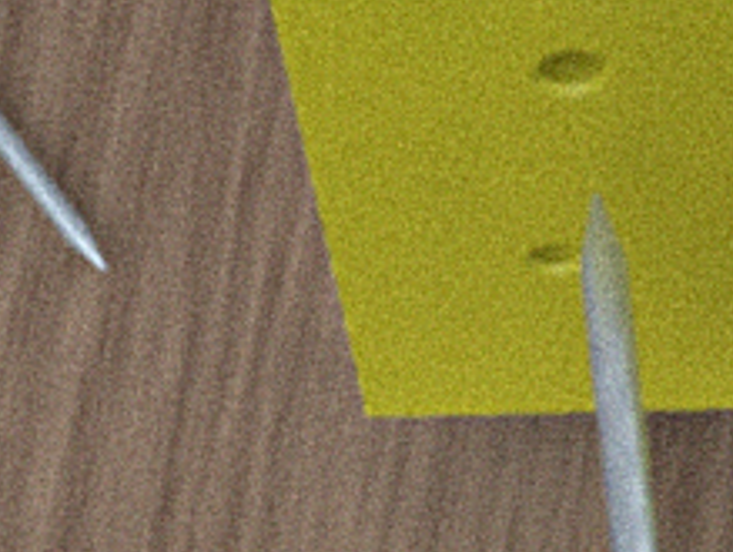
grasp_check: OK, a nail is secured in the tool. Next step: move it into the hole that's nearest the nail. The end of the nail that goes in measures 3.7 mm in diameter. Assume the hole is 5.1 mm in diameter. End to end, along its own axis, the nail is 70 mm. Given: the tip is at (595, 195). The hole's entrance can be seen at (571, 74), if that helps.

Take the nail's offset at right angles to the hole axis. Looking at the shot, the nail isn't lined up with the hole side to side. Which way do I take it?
Left

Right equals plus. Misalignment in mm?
1.8 mm

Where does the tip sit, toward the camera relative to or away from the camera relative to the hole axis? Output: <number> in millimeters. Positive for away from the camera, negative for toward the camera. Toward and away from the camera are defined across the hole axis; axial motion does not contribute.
3.8

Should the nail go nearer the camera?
Yes
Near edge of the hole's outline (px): (570, 55)
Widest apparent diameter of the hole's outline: 67 px
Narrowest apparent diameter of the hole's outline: 37 px
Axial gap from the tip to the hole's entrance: 7.8 mm
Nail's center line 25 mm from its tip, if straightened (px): (600, 505)
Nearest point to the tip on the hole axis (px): (572, 172)
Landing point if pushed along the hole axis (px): (594, 99)
